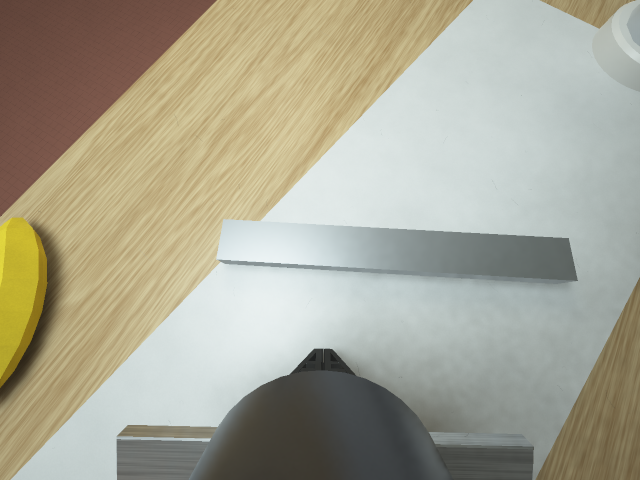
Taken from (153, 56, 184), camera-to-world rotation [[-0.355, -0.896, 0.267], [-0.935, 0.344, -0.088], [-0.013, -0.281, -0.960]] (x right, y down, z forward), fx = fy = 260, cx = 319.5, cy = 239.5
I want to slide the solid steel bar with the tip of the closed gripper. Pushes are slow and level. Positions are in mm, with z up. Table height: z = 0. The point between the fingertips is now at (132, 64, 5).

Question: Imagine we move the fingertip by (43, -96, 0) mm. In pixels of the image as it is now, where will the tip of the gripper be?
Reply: (427, 239)

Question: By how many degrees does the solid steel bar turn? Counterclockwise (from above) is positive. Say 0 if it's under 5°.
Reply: 11

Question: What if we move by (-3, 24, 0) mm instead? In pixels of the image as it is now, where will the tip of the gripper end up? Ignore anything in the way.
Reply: (288, 371)

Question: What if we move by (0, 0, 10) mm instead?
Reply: (323, 354)

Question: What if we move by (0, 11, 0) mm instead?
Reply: (307, 358)

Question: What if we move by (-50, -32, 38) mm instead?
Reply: (429, 449)
